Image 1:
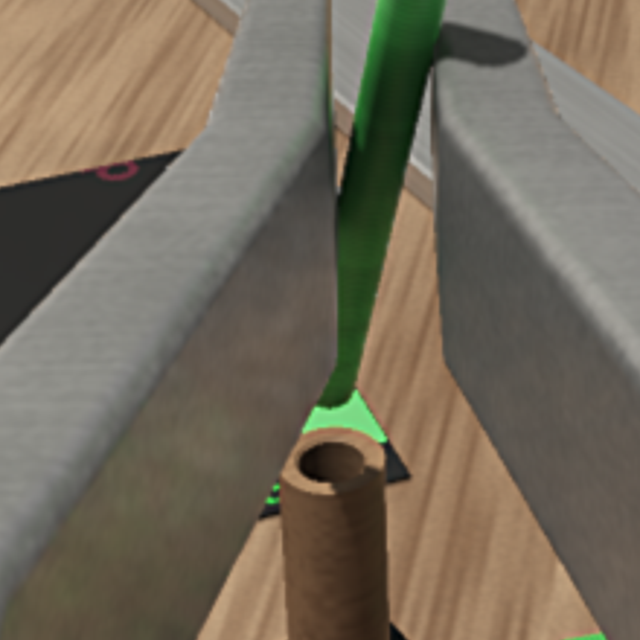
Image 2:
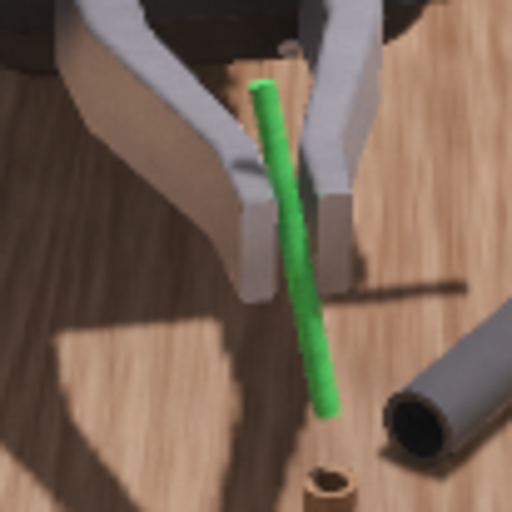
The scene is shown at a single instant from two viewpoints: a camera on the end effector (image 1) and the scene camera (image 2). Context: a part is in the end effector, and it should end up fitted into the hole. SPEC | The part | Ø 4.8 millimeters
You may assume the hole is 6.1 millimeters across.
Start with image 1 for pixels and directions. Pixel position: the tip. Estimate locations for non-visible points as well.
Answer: (327, 385)
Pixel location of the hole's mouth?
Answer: (331, 459)
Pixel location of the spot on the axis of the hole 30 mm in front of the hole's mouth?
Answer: (319, 169)
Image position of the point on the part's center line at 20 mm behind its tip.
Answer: (358, 242)
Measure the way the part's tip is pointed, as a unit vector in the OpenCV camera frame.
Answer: [-0.16, 0.72, 0.67]
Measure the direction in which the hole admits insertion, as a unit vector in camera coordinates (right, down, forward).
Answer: [0.01, 0.92, 0.39]
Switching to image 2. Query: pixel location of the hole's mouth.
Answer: (331, 481)
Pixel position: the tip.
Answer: (328, 414)
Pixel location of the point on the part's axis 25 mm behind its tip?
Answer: (301, 281)
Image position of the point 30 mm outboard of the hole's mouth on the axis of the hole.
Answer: (337, 339)
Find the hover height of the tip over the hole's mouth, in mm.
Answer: 11.2
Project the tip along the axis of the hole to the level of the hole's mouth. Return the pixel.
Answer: (326, 466)
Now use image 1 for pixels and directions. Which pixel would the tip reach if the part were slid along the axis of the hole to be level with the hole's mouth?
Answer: (331, 490)
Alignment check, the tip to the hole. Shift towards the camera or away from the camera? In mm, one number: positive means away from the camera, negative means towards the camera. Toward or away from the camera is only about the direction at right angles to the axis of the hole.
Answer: 4.4
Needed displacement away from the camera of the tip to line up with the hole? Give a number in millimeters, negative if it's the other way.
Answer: 4.4
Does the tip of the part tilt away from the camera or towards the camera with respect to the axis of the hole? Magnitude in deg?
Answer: 21 deg away
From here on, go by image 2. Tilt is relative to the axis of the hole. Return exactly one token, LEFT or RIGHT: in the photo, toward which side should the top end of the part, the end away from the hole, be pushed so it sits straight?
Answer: RIGHT
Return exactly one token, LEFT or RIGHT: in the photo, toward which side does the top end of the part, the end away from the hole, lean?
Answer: LEFT
